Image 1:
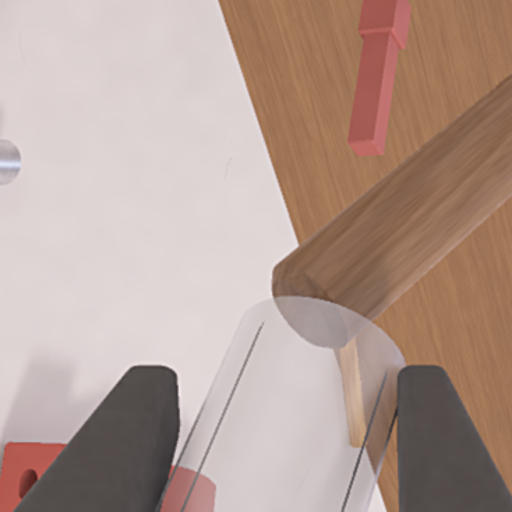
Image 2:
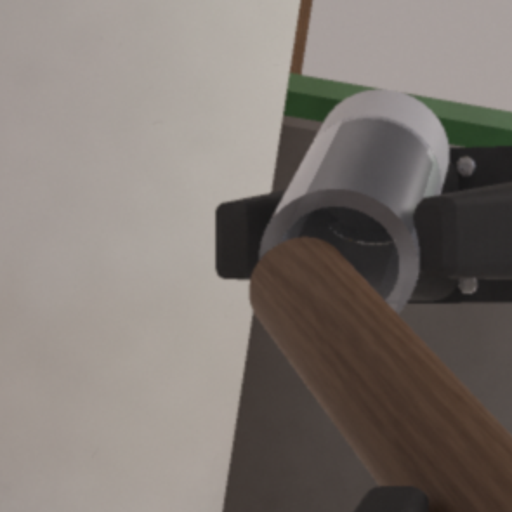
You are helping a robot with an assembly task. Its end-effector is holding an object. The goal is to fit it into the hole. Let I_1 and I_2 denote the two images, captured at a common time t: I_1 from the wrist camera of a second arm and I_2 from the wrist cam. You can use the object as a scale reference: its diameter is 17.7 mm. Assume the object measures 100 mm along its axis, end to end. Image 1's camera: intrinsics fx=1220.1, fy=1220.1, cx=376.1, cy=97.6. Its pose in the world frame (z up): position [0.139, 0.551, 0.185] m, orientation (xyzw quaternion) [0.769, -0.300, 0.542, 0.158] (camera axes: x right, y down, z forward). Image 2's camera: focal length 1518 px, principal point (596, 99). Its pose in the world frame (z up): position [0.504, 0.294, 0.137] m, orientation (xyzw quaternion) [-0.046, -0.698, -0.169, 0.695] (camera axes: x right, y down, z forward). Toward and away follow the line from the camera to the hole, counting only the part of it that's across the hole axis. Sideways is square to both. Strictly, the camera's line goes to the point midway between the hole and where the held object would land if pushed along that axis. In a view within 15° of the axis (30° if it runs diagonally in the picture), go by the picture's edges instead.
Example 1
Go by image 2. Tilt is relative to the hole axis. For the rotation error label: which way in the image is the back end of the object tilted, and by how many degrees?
Right, 24°
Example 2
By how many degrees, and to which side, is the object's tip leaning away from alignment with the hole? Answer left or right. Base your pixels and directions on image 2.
24 degrees, left
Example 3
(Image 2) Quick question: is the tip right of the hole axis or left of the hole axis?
left
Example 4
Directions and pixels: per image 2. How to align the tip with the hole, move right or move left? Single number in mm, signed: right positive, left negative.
+6
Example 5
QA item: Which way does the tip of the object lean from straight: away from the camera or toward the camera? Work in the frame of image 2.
The tip leans 13° away from the camera.
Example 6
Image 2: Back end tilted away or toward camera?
toward
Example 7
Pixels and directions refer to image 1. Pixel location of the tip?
(300, 313)
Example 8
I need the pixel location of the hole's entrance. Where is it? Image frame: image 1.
(321, 356)
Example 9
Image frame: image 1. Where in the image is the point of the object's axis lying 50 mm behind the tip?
(489, 151)
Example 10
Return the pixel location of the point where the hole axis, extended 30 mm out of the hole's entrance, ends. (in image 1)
(370, 223)
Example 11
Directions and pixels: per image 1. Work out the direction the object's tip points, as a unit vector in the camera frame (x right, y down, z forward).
[-0.67, 0.51, -0.53]
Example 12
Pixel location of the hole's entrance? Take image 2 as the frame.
(338, 263)
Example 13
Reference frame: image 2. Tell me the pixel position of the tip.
(295, 281)
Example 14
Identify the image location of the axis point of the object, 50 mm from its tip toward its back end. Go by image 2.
(395, 401)
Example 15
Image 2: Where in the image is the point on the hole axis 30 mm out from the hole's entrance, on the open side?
(308, 339)
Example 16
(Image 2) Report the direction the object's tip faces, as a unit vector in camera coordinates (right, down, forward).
[-0.46, -0.25, 0.85]
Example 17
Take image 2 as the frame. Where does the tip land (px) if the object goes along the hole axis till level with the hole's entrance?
(304, 262)
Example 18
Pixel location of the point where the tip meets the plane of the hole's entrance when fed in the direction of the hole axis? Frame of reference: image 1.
(284, 352)
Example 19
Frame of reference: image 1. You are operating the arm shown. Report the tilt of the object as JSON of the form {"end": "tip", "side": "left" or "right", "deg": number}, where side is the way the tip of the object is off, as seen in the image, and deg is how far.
{"end": "tip", "side": "left", "deg": 26}
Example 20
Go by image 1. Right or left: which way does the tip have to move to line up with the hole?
right
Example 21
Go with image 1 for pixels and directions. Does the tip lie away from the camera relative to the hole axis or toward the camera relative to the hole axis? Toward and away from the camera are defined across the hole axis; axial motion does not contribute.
away
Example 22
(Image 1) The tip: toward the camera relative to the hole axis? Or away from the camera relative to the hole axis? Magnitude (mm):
away, 2 mm
